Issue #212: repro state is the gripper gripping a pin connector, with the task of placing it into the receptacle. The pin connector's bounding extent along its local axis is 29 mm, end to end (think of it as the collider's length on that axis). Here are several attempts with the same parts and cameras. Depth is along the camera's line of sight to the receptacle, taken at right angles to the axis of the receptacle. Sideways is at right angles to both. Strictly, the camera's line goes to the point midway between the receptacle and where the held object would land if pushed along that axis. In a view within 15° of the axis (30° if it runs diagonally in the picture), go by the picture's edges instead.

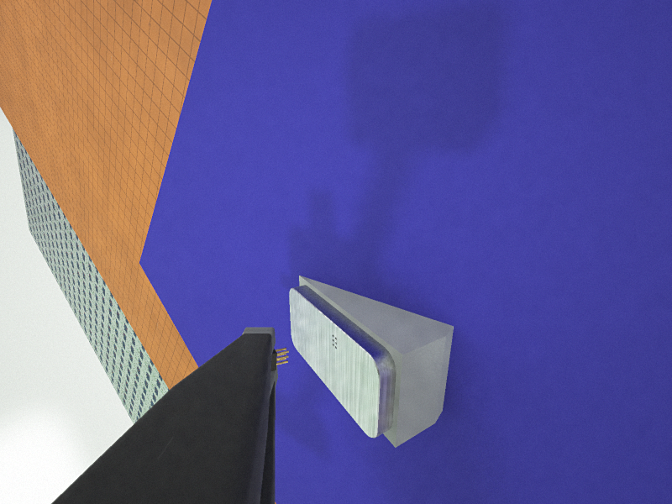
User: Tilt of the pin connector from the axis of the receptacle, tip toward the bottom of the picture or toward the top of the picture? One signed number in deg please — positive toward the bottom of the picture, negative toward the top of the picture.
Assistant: 6
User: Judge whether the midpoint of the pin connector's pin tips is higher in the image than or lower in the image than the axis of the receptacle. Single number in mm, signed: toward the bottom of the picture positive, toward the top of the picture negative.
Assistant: -1.6
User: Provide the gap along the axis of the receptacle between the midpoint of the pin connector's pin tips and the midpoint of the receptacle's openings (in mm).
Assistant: 24.9

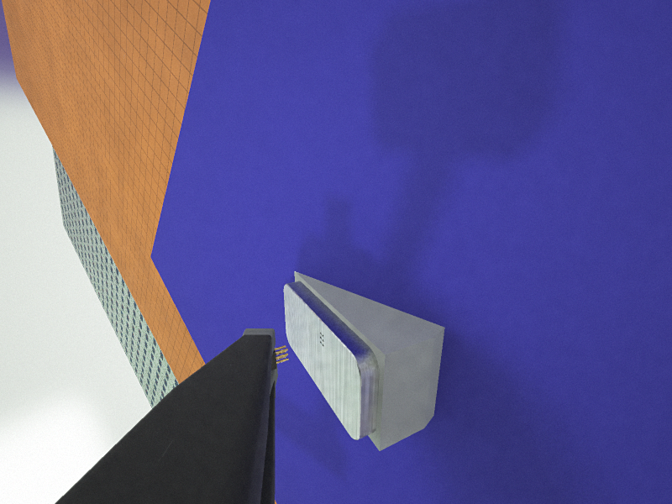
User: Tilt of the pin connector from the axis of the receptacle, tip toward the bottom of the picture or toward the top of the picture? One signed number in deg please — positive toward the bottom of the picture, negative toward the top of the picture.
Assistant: 0
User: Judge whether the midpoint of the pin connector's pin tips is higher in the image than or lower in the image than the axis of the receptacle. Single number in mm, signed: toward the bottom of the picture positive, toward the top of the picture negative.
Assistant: 1.2
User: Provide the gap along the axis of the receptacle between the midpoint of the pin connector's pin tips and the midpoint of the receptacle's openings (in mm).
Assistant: 18.2

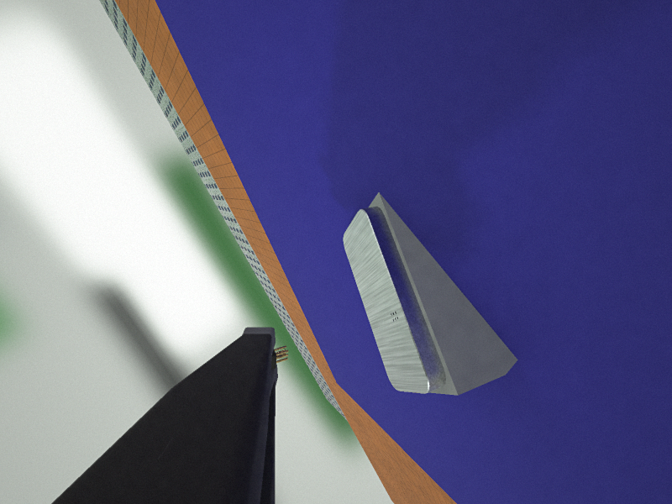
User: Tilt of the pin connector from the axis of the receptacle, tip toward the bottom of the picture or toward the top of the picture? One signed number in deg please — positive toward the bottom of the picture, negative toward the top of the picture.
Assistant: 1
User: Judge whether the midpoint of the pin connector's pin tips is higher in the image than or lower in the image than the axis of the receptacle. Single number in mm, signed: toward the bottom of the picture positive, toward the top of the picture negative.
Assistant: 1.1
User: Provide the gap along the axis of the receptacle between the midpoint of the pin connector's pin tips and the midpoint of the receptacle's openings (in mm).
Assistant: 50.0

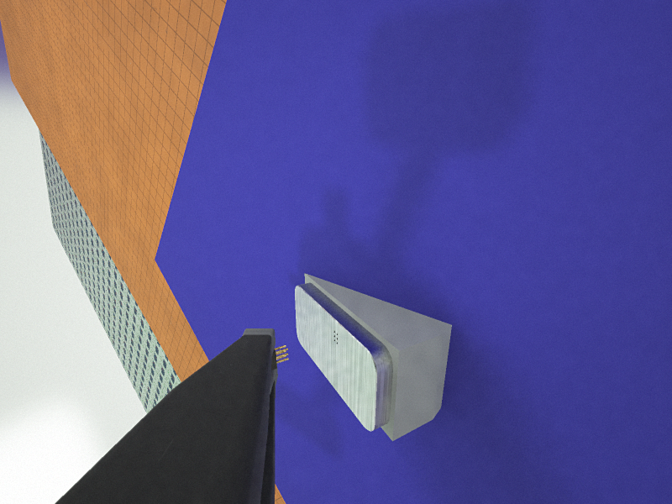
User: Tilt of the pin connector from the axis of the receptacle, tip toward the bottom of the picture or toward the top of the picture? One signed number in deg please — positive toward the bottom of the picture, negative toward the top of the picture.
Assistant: 0
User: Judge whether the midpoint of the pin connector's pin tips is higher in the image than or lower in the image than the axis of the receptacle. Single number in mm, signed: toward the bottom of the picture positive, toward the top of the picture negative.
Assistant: -0.4
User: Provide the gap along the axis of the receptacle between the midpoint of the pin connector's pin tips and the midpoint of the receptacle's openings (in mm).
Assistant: 28.1

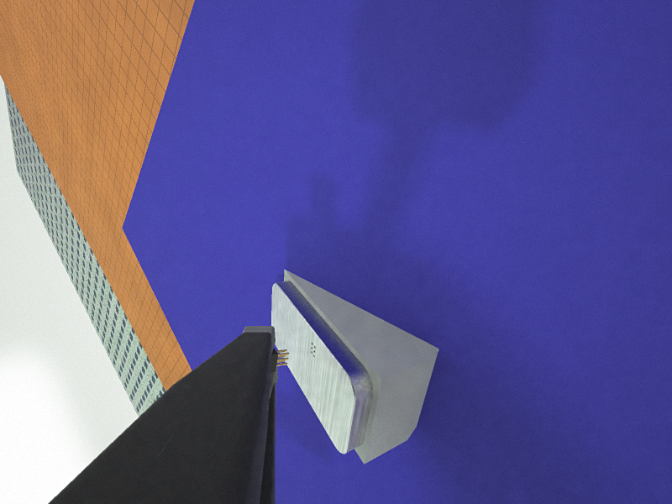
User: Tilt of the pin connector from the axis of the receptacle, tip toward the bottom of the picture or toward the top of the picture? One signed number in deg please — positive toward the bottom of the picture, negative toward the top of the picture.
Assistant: 7
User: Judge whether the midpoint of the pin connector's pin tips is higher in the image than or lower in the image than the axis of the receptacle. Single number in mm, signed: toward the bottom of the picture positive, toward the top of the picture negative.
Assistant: -0.5
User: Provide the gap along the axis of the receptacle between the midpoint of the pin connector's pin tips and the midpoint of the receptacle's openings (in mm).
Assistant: 12.5

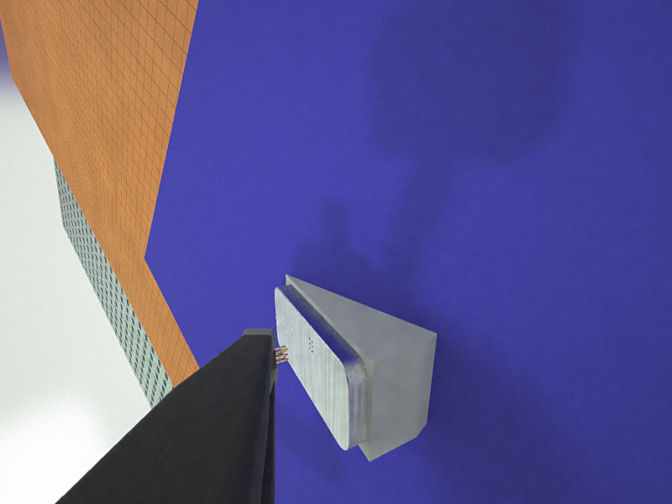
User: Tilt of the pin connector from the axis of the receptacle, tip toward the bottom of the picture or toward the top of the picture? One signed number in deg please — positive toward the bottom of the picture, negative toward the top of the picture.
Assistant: 0
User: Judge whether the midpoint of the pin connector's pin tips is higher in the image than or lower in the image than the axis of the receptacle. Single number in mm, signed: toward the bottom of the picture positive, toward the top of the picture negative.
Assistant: 0.0
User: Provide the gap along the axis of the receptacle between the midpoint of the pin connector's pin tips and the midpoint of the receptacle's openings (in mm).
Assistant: 11.8

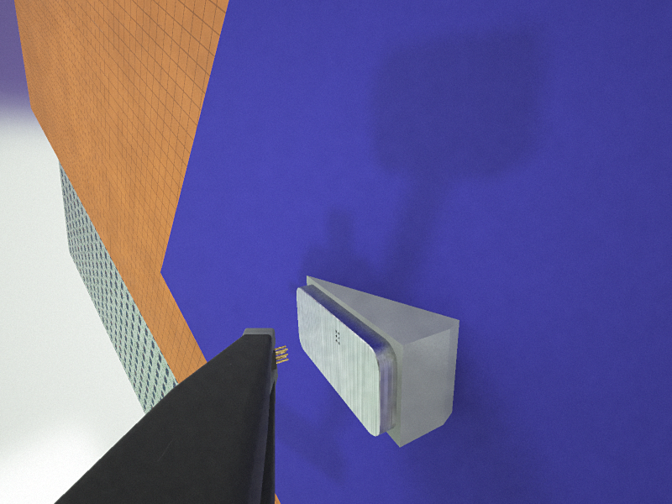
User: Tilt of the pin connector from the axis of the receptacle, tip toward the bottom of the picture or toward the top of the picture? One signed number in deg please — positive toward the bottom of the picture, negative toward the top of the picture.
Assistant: 0
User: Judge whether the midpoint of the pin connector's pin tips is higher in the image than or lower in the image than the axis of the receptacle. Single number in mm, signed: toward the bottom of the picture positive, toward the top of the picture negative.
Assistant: 0.1
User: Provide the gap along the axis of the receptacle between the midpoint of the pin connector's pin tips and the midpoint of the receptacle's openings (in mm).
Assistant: 25.7

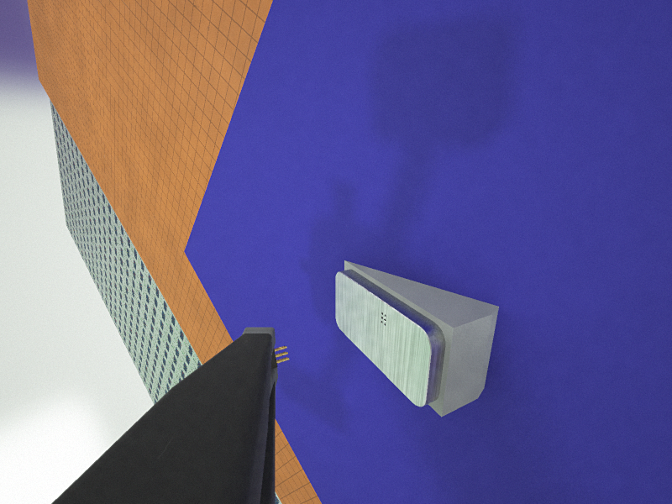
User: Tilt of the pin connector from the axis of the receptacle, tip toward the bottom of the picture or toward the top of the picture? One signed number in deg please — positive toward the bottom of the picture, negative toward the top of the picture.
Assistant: 0
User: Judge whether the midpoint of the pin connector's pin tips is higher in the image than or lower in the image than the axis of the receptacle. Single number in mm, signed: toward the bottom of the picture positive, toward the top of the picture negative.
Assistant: 2.1
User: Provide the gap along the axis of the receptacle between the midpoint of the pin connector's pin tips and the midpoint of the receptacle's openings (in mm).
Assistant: 54.5
